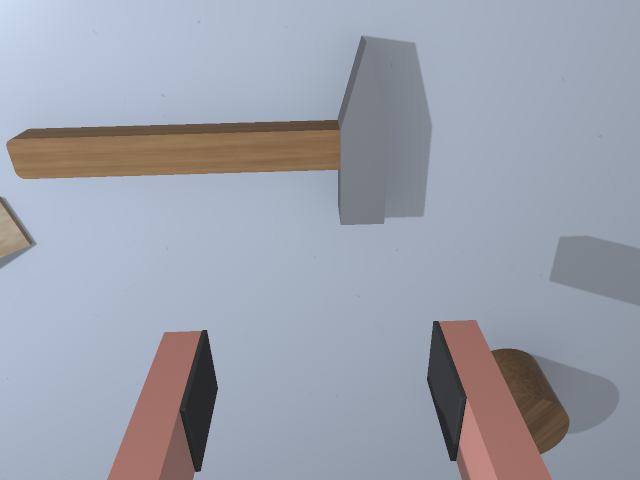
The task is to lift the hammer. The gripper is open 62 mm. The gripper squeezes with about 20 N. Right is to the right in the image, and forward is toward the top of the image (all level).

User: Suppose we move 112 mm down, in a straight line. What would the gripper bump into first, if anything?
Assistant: Nothing

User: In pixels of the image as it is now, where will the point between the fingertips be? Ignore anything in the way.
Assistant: (315, 194)

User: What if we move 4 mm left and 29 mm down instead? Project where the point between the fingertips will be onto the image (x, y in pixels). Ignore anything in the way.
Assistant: (306, 296)

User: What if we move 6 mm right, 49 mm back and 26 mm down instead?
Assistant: (334, 404)

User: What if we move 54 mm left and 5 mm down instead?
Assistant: (136, 347)

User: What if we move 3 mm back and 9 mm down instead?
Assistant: (320, 342)

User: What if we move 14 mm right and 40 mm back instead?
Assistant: (365, 445)

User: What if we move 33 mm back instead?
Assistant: (321, 432)

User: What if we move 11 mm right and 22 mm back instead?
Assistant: (357, 407)

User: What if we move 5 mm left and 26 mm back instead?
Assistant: (306, 417)
